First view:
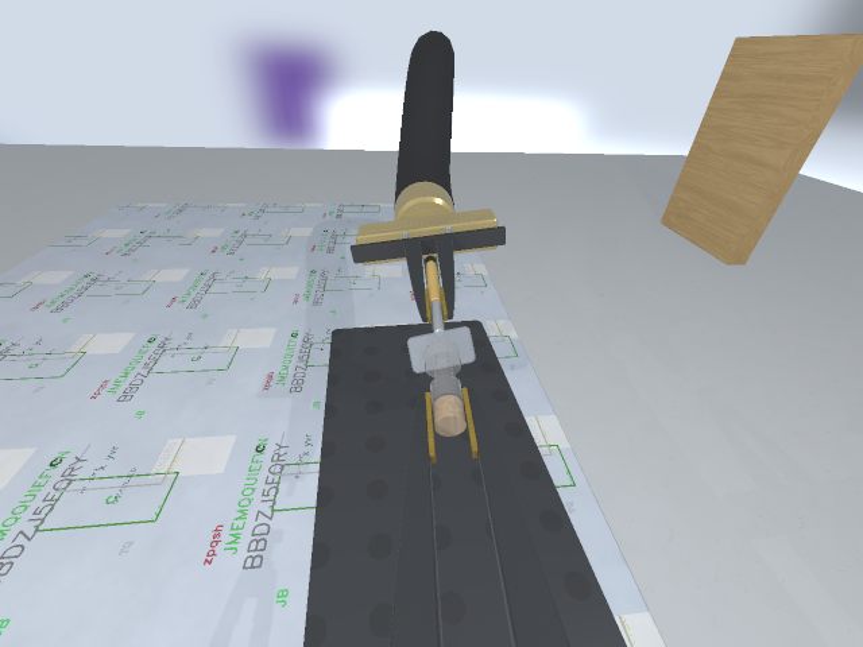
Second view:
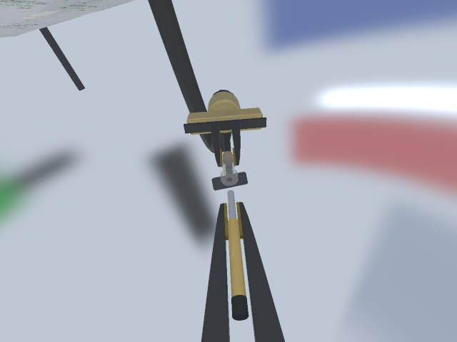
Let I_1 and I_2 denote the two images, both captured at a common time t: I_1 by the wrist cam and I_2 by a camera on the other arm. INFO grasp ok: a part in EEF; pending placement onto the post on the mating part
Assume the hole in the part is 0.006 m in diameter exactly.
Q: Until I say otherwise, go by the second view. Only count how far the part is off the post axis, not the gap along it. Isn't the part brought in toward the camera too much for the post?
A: No
